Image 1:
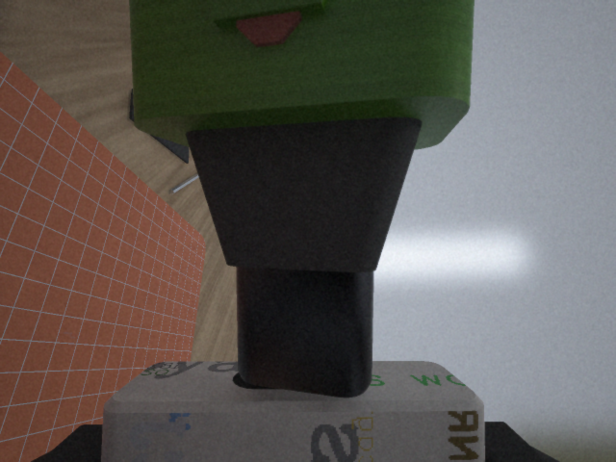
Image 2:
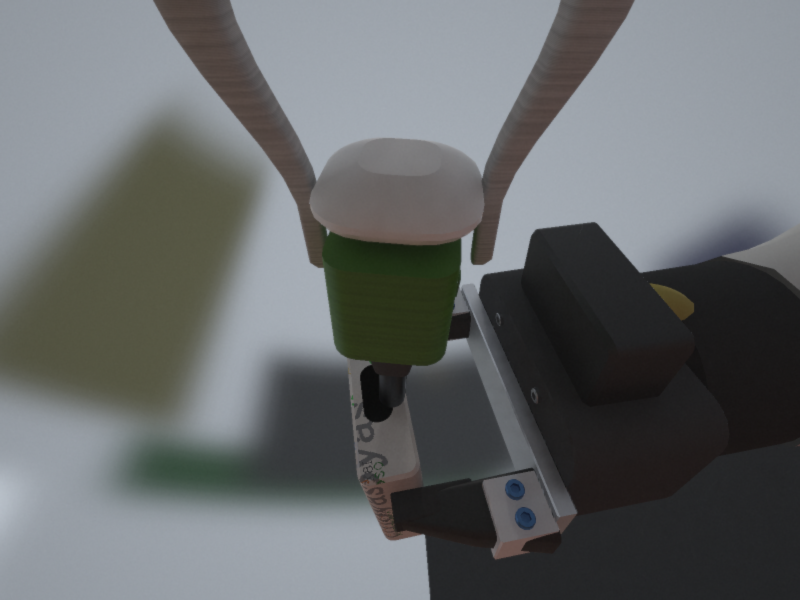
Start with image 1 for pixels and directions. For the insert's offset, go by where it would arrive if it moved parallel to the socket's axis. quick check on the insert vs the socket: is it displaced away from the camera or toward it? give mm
toward the camera, 7.1 mm

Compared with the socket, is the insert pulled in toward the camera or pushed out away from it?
Pulled in

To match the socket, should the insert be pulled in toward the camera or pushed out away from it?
Pushed out

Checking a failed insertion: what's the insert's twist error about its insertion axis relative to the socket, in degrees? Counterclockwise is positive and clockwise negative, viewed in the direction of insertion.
-15°

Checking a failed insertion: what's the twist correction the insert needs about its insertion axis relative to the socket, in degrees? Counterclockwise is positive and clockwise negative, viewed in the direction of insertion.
15°

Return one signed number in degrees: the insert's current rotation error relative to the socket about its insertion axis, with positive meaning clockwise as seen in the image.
15

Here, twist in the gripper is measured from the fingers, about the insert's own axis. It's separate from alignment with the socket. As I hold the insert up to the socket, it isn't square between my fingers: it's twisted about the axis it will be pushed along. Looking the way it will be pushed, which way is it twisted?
Clockwise

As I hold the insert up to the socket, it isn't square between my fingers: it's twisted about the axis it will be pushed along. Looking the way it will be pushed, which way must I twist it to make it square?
Counterclockwise

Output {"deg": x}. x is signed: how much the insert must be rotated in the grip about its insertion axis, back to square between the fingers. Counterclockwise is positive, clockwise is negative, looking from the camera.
{"deg": 6}

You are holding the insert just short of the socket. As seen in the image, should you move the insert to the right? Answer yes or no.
No

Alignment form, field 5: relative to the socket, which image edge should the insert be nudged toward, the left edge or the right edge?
Left edge

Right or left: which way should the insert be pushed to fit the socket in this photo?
It should be pushed to the left.

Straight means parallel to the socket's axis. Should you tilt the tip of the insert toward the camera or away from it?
toward

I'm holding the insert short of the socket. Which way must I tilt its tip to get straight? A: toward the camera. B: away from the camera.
A
